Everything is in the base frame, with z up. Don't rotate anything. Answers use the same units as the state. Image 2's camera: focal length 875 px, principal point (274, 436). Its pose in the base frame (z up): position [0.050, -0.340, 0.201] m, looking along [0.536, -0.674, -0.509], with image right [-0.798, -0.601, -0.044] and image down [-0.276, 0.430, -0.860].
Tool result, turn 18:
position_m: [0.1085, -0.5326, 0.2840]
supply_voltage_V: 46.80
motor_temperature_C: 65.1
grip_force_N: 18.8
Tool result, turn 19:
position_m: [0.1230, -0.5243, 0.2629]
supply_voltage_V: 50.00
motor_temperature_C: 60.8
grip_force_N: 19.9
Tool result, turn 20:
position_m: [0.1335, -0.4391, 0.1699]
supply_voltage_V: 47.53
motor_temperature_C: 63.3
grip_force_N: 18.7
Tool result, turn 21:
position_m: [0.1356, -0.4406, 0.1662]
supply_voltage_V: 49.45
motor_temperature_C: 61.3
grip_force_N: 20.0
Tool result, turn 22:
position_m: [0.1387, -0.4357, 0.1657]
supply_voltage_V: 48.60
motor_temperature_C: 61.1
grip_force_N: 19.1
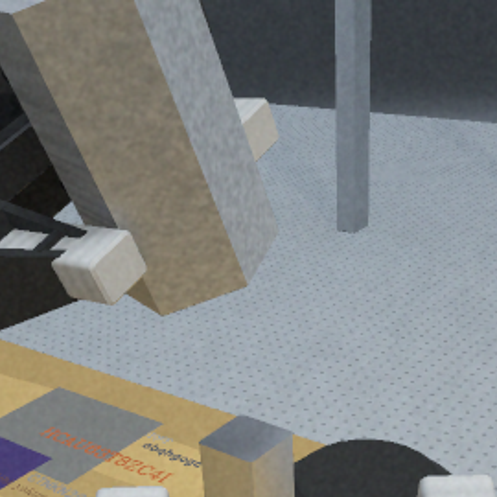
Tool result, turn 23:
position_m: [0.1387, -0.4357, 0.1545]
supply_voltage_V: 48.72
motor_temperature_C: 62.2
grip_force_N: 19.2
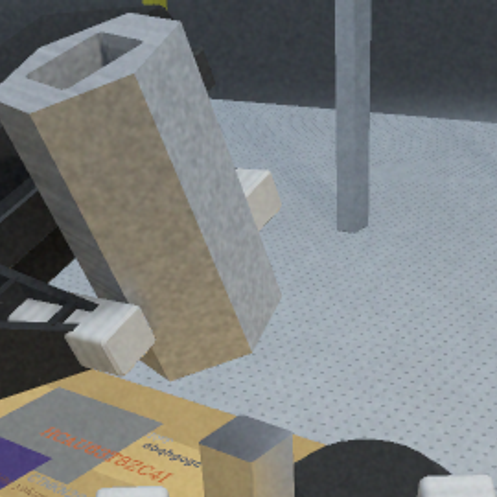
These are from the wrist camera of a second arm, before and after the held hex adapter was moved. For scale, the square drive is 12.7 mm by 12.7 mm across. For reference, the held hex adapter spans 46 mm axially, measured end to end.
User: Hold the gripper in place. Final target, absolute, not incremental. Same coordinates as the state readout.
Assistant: [0.1387, -0.4357, 0.1545]
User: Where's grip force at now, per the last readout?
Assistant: 19.2 N
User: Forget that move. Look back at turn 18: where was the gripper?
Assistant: [0.1085, -0.5326, 0.2840]
